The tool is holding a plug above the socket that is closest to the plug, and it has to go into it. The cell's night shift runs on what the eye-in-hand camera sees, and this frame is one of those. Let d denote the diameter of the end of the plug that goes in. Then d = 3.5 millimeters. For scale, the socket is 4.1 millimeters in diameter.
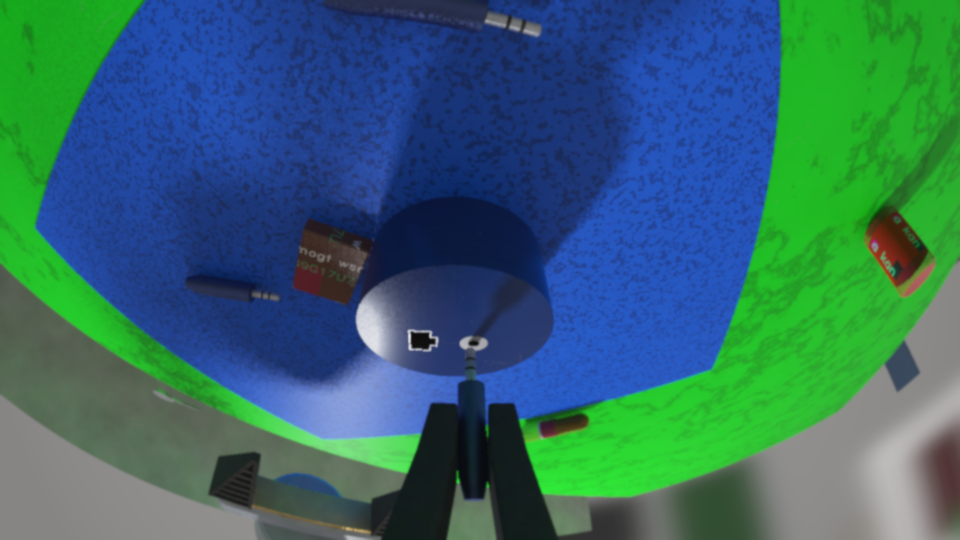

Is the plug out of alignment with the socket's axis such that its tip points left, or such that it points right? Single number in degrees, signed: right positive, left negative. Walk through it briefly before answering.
Tip at (470, 349)
50 mm back along its center line: (473, 494)
If it were straight, that would be at (474, 494)
The difference has a component of 0.2 px left
At about 3.5 px/mm, that's 0.2 / 3.5 = 0.1 mm
Its tail end leans asin(0.1 / 50) = 0° that way
Answer: 0
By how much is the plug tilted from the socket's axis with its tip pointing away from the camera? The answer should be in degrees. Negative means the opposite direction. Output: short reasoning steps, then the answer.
If it were straight, the plug would be seen about 60° from end-on
It's seen about 60° from end-on
Its tail end leans 60 - 60 = 0°
Answer: 0
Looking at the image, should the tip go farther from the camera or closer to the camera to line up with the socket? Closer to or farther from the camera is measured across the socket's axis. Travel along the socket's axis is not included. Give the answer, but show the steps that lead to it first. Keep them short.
Tip at (470, 349), socket at (473, 343)
Gap along the axis ≈ 1.0 mm
Pushed straight in, it lands at (470, 346)
Its miss has a component of 2.9 px farther from the camera
Scale that way ≈ 1.47 px/mm
Offset = 2.9 / 1.47 = 2.0 mm
Answer: closer
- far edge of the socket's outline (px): (473, 346)
